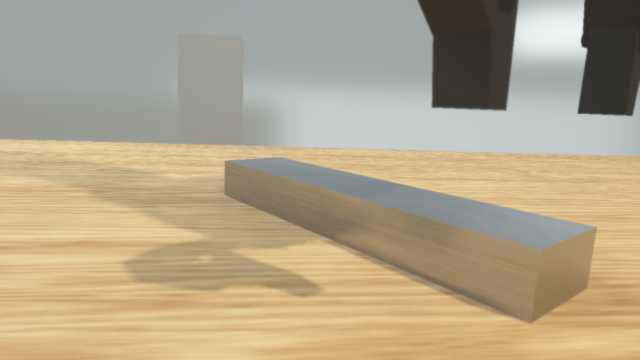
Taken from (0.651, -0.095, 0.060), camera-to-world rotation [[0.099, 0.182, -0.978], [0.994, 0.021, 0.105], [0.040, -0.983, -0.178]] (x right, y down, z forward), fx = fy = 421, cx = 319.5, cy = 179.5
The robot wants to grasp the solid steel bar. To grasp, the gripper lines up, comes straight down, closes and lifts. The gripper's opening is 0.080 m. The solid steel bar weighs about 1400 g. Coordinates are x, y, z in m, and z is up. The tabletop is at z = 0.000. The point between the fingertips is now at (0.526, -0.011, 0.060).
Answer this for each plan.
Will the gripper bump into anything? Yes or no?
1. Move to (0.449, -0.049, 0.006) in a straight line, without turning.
No
